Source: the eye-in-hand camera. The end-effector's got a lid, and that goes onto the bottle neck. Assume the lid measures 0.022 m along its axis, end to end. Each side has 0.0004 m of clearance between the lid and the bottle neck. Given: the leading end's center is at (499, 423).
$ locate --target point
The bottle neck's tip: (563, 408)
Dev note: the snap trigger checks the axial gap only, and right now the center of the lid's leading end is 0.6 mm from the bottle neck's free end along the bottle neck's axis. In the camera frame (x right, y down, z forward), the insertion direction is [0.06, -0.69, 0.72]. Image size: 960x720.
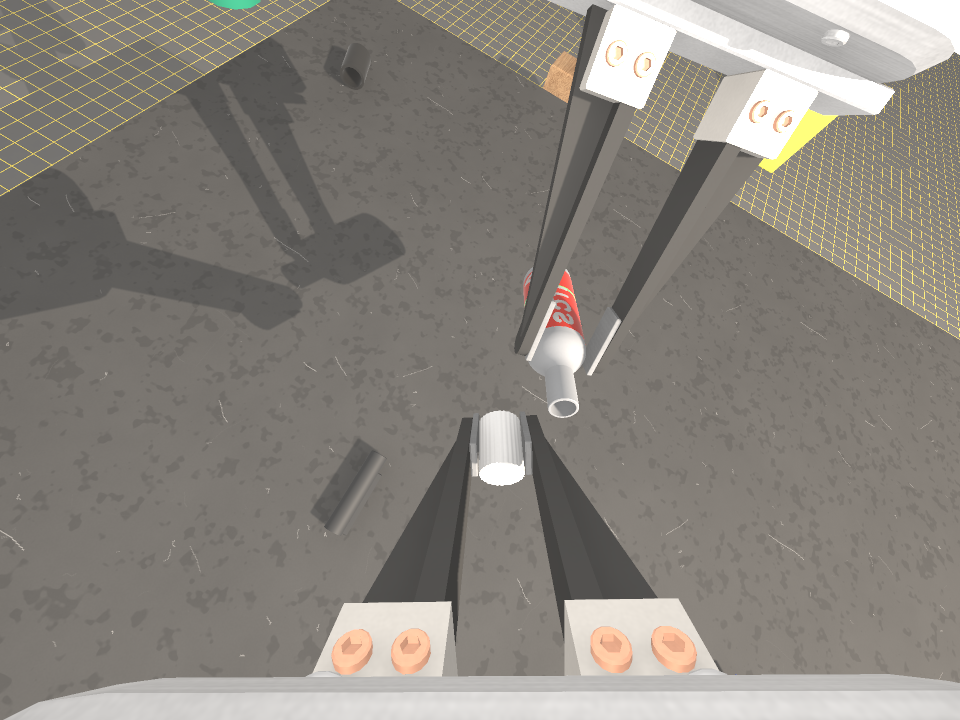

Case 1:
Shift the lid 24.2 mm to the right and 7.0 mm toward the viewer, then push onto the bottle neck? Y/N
No. Tilt the lid's rear end 3.3° to the left, pivoting on its leading end. Then make that move, and guide it straight on.
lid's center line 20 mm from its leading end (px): (501, 469)
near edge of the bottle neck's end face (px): (563, 398)
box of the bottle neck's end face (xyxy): [548, 398, 579, 418]
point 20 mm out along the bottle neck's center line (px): (569, 456)
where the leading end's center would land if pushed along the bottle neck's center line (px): (499, 422)
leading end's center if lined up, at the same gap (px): (563, 410)
